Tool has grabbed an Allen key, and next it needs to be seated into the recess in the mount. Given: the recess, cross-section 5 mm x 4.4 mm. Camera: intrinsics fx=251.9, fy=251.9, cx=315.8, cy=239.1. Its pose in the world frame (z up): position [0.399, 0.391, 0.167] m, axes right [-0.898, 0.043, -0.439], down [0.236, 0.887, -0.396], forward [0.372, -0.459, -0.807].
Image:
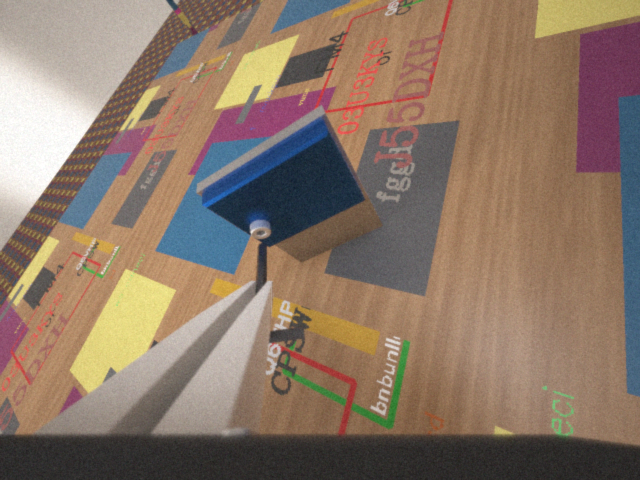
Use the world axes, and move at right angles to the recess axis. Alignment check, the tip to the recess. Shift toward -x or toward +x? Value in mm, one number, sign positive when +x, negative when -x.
1.2
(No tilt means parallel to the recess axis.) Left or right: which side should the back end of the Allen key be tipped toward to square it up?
Right
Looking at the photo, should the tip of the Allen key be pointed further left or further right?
It should be pointed further left.
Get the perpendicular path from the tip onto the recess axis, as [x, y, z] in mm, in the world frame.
[1.2, 0.3, -2.2]
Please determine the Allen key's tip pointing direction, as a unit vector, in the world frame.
[0.21, -0.95, -0.22]
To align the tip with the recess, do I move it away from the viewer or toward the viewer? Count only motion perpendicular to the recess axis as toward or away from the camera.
Away
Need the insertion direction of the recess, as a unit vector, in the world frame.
[0.20, -0.98, 0.00]
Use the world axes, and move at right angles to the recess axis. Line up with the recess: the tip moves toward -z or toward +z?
-z
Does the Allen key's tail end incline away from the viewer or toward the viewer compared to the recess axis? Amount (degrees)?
Toward, 11°
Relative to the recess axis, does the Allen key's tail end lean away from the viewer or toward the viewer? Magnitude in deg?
Toward, 11°
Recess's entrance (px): (261, 233)
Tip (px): (262, 245)
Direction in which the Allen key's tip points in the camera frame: [-0.13, -0.71, 0.70]
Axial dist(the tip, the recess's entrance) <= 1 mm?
No
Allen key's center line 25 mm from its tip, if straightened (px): (268, 291)
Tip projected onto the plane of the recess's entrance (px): (260, 230)
